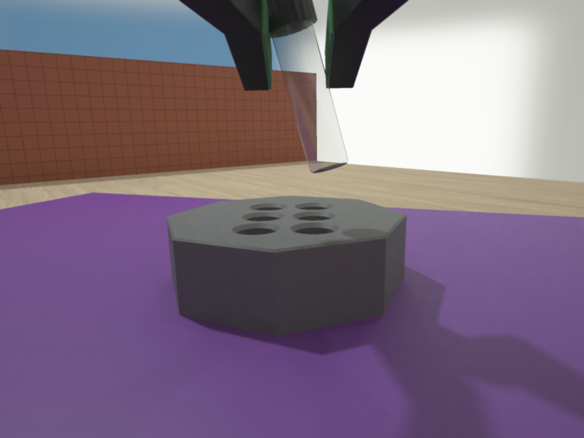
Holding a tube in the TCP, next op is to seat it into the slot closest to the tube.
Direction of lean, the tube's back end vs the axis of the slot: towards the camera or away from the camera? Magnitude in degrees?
1° towards
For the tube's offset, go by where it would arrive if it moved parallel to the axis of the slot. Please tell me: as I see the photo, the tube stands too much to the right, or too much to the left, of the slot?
Too much to the right
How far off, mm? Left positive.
-5.7 mm
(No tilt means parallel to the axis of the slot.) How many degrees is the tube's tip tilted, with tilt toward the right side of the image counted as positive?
15°
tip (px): [329, 167]
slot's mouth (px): [314, 228]
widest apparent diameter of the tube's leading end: 36 px
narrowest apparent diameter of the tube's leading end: 4 px
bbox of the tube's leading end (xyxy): [312, 162, 347, 173]
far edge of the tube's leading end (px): [329, 165]
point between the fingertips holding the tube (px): [298, 70]
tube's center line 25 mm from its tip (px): [310, 98]
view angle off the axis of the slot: 76°
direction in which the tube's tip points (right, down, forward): [0.28, 0.93, 0.21]
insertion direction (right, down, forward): [0.02, 0.98, 0.22]
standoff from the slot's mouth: 22.1 mm
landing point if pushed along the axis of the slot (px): [329, 227]
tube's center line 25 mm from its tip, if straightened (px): [329, 95]
